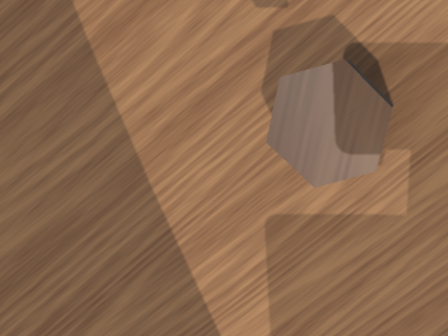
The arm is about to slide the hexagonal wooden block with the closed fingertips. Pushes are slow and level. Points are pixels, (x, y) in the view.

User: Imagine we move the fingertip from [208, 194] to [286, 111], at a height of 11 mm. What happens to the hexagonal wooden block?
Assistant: It slides, and turns clockwise by about 20° (seen from above).
